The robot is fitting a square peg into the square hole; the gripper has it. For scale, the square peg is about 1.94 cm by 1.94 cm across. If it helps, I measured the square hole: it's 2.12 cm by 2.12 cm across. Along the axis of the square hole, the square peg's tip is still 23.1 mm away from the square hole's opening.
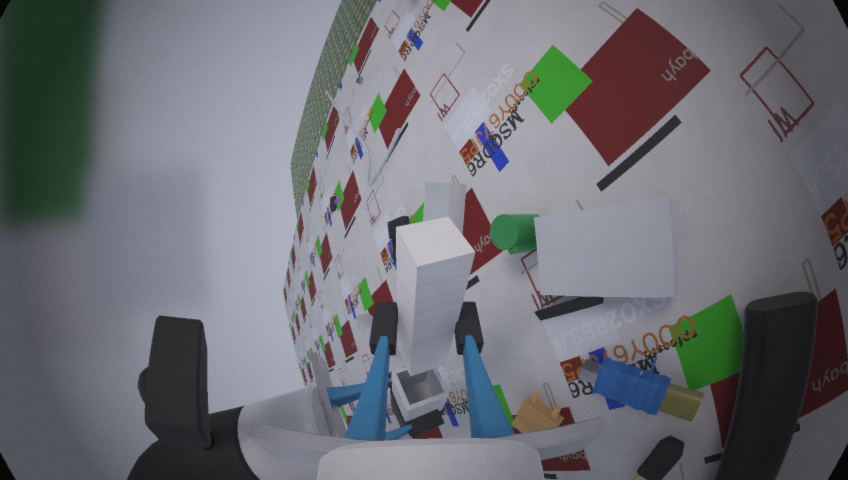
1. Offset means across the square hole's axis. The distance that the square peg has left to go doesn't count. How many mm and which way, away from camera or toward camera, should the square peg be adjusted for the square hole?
7 mm toward the camera.
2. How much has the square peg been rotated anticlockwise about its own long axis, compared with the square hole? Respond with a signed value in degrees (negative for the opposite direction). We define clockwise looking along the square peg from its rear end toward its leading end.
-1.2
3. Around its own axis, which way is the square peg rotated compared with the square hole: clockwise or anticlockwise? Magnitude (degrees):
1.2° clockwise
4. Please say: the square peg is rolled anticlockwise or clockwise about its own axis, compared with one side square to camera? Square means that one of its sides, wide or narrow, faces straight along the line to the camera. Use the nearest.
Anticlockwise
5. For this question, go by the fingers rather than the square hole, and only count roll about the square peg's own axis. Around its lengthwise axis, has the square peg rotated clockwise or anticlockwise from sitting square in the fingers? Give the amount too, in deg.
21.3° anticlockwise
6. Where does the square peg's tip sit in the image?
(421, 355)
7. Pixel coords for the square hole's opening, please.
(420, 383)
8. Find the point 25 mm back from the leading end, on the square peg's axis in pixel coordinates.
(424, 330)
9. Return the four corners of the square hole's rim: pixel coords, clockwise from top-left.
(396, 373), (429, 362), (444, 392), (409, 405)
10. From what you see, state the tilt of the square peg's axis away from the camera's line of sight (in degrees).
27.3
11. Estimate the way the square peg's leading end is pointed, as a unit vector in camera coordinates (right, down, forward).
[-0.06, 0.77, 0.64]
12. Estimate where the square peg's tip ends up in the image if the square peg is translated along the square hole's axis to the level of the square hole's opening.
(418, 372)
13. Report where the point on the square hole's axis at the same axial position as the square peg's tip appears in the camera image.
(422, 366)
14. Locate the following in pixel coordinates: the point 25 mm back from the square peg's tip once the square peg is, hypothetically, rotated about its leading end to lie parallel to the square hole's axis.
(424, 330)
